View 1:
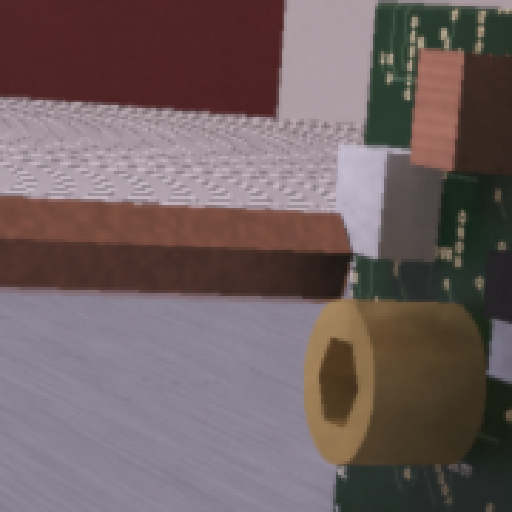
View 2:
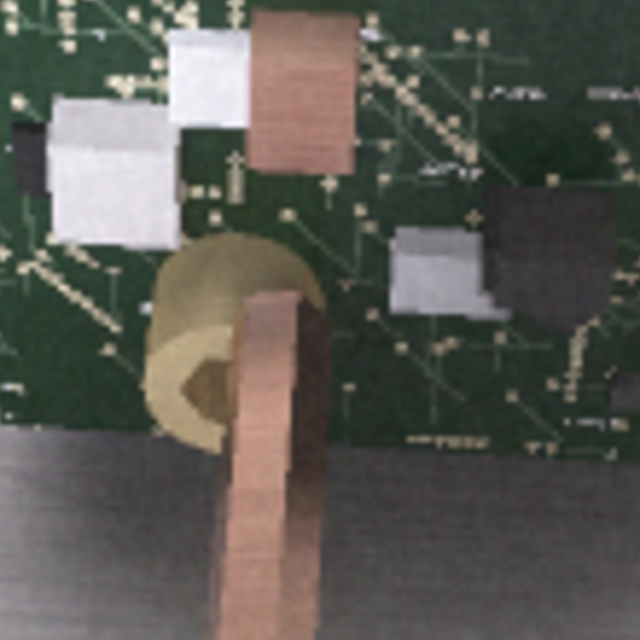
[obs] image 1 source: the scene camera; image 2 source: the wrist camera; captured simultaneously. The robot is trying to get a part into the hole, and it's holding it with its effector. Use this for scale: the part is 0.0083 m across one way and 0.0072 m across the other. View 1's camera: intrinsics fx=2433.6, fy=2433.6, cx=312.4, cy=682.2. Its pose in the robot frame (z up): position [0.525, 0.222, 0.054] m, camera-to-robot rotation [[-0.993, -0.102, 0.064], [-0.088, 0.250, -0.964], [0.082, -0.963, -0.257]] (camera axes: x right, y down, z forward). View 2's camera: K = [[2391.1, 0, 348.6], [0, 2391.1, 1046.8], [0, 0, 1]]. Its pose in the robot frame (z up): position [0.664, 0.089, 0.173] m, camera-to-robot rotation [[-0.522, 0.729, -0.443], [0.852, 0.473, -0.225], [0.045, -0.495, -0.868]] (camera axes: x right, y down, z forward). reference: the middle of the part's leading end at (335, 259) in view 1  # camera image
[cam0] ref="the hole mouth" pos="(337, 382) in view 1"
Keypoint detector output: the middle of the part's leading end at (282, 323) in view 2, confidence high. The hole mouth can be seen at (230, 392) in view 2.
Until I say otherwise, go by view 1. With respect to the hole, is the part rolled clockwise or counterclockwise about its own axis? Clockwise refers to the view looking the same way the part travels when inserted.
Counterclockwise
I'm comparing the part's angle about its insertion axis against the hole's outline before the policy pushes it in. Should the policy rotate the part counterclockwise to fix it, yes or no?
No.
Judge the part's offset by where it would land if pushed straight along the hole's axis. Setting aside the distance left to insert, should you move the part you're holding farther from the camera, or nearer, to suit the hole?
Farther
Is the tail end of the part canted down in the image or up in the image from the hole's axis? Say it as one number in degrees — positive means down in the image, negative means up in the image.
0
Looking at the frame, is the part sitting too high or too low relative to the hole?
Too high
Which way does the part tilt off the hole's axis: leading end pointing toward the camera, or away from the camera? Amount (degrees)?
0 deg
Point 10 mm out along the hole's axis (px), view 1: (233, 380)
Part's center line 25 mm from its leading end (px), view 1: (55, 247)
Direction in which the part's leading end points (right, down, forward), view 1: [0.91, -0.03, 0.42]
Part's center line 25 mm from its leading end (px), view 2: (265, 563)
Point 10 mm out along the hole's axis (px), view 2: (222, 481)
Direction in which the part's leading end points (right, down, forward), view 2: [0.04, -0.87, 0.50]
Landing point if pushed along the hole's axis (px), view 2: (284, 294)
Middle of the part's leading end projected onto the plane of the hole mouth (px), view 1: (370, 260)
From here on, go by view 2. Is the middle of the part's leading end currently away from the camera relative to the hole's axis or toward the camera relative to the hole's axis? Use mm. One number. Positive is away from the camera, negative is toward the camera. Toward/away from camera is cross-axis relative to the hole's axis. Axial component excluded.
-11
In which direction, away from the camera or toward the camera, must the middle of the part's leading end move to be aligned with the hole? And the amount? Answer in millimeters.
Away, 11 mm
